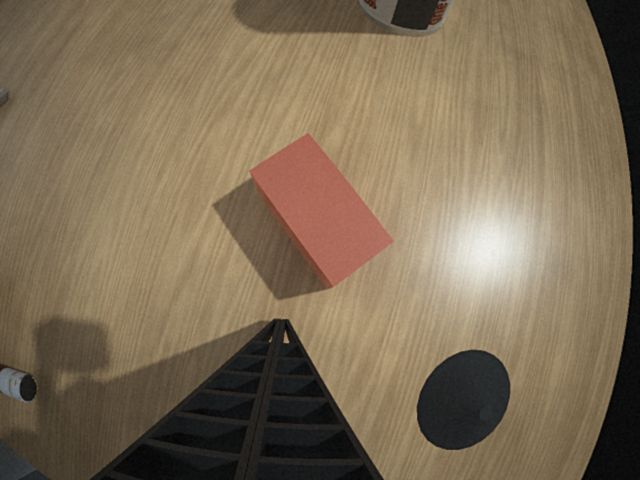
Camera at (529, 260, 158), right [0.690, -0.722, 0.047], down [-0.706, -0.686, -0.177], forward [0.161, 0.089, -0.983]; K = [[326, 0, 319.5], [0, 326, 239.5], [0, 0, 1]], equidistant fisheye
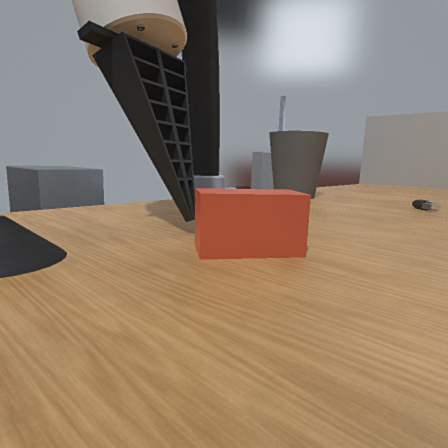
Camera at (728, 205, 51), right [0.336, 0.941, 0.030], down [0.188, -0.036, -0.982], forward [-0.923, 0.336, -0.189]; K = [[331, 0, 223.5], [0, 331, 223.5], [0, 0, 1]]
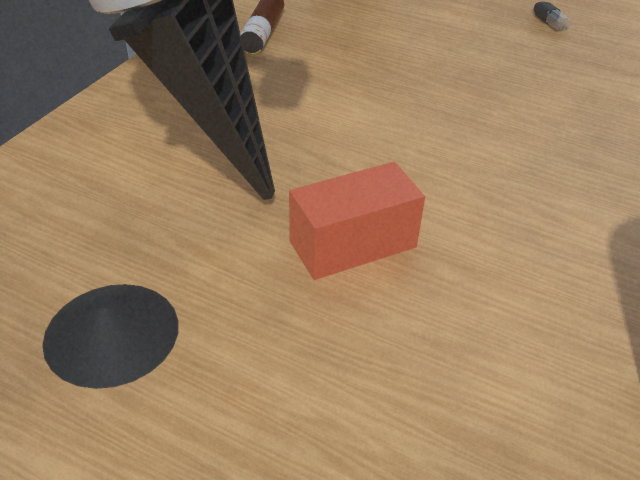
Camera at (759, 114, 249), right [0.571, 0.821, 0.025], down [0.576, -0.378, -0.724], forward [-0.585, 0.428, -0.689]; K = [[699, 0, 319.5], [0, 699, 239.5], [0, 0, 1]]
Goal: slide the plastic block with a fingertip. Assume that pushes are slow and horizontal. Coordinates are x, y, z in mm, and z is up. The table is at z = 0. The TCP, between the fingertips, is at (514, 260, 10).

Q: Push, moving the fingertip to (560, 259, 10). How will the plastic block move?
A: It slides, and turns counterclockwise by about 30° (seen from above).

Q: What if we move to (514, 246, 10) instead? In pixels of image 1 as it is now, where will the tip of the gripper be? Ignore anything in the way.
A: (303, 344)

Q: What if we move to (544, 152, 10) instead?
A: (476, 414)
